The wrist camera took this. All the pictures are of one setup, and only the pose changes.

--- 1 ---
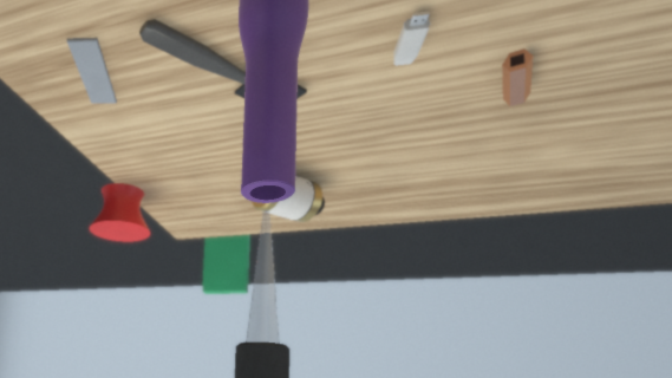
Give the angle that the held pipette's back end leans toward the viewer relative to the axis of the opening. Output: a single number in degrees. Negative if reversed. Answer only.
0

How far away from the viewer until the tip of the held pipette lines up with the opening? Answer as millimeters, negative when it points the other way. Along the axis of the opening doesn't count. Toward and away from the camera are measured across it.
-2.3

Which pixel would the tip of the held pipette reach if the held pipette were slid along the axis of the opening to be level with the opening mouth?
(266, 195)

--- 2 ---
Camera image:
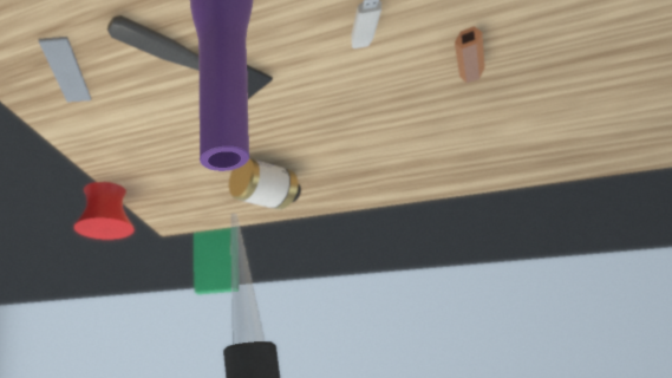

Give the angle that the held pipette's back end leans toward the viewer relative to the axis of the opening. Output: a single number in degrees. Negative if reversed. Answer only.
0

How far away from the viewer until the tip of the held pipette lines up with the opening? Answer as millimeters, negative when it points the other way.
2.9

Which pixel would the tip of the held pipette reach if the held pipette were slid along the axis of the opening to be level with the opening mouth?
(232, 154)

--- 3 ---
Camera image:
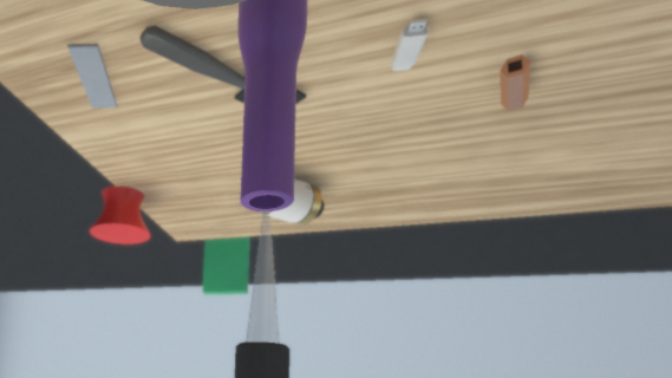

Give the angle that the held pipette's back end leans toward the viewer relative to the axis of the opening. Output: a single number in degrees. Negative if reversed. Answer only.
0

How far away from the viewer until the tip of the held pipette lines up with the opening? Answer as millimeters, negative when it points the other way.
0.0

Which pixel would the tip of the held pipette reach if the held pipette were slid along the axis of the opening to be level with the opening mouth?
(266, 202)

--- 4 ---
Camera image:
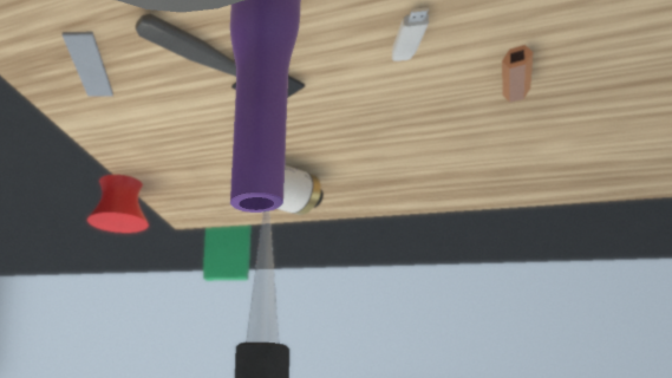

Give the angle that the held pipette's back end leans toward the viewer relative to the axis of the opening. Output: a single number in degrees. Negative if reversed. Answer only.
2

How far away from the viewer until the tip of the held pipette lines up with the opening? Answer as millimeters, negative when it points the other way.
-1.3

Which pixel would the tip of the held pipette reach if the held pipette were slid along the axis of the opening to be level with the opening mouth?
(266, 205)

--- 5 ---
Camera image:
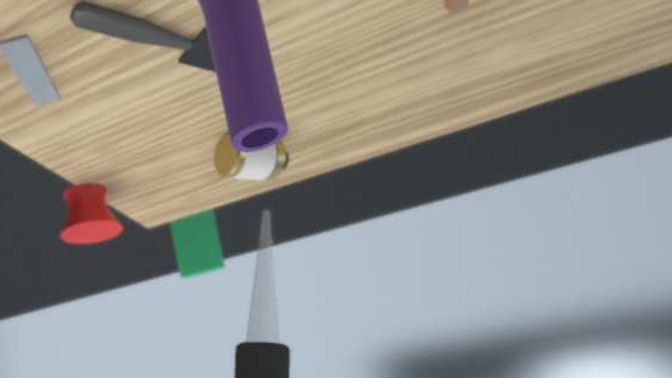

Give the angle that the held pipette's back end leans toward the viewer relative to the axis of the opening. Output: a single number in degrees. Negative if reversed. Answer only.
5

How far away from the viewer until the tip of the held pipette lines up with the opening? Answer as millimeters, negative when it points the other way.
-13.5

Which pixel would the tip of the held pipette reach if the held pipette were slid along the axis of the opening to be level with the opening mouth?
(255, 159)

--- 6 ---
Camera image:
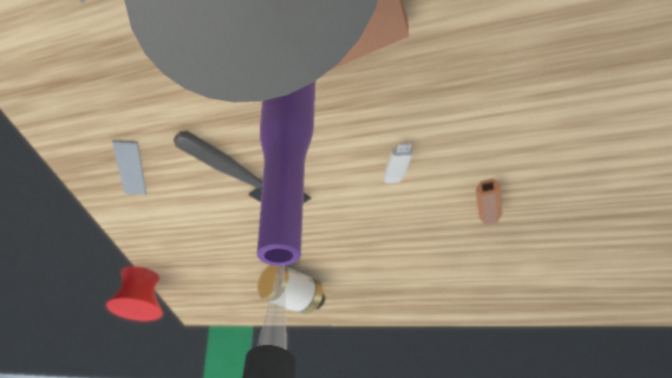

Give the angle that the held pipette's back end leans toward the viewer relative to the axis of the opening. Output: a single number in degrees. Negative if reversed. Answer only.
17

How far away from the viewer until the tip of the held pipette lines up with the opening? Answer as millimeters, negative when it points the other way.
0.2

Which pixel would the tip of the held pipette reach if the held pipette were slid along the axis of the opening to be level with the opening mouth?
(282, 255)

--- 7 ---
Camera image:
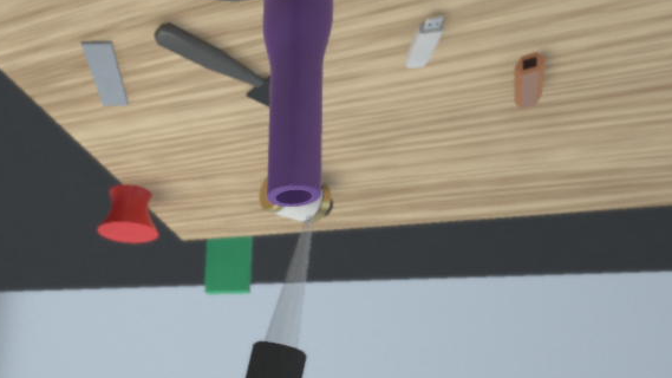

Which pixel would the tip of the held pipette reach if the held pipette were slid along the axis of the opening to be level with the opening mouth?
(310, 197)

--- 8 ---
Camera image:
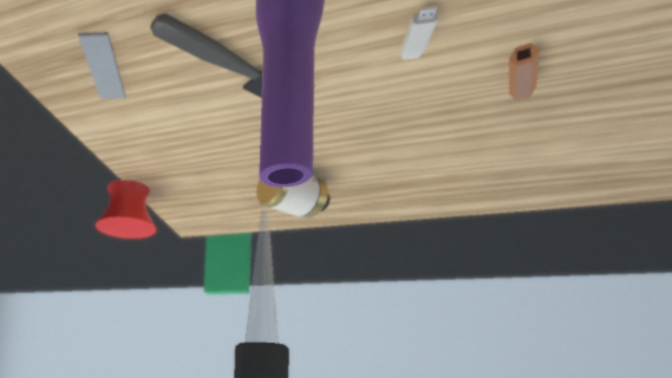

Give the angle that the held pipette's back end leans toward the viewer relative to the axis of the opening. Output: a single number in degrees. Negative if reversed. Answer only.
-1

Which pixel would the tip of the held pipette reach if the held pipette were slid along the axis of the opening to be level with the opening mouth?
(265, 175)
